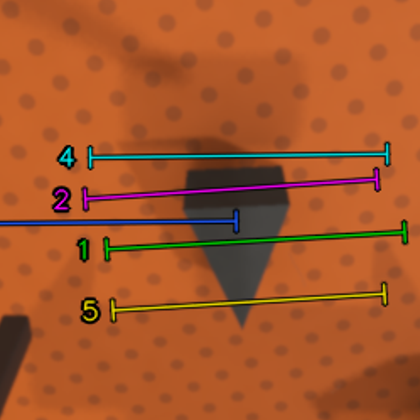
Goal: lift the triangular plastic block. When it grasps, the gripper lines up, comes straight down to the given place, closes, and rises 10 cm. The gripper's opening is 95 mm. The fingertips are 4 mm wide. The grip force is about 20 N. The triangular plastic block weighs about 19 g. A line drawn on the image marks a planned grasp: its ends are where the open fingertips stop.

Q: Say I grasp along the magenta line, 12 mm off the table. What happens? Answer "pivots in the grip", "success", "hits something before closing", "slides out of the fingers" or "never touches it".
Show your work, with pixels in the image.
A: Open fingertips: [85, 199] and [376, 179]
Way in: clear.
The fingers overlap it by 15 mm from their tips.
Width at the pads: 32 mm
Once gripped, the pads press on it head-on.
Weight: about 19 g
Center of mass: [237, 228], 15 mm horizontally from the middle of where it's gripped
The pads can hold that.
Answer: success
